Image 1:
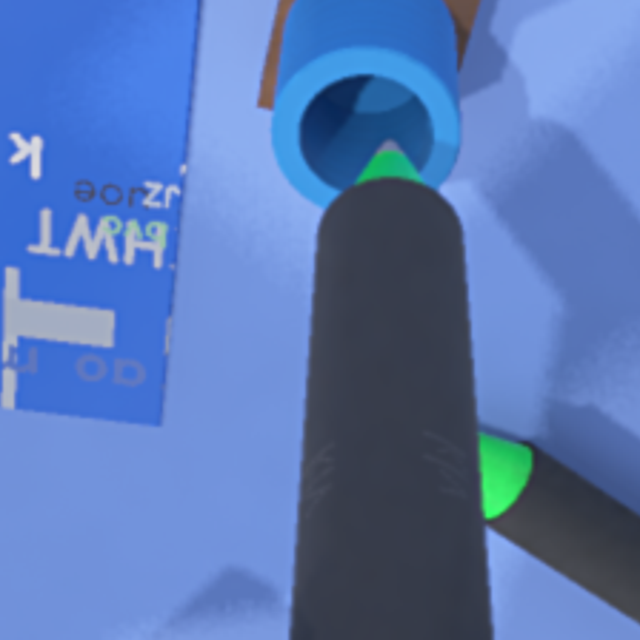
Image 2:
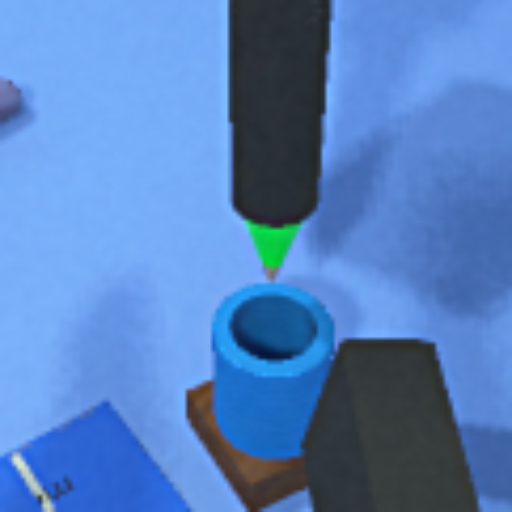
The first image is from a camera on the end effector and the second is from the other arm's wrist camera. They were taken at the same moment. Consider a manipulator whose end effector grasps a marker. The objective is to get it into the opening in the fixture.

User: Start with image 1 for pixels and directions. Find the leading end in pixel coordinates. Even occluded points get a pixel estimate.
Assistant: (389, 146)
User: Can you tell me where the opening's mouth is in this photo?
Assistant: (366, 136)
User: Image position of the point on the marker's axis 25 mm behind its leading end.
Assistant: (390, 257)
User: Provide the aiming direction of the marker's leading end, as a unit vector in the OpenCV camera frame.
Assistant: [0.01, -0.57, 0.82]
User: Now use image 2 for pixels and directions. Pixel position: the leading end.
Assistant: (271, 277)
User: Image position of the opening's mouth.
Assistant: (272, 326)
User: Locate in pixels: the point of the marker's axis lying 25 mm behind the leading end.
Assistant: (274, 183)
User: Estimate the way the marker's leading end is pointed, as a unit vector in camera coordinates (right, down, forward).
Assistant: [0.13, 0.75, 0.65]
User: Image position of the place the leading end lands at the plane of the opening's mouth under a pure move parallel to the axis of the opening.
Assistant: (270, 309)
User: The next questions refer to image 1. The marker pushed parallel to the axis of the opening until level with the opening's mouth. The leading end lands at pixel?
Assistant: (390, 111)
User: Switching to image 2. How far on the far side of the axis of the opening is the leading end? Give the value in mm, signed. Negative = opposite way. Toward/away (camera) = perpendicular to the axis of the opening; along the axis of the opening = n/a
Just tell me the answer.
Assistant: 4
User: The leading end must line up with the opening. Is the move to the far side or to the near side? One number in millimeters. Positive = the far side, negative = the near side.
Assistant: -4
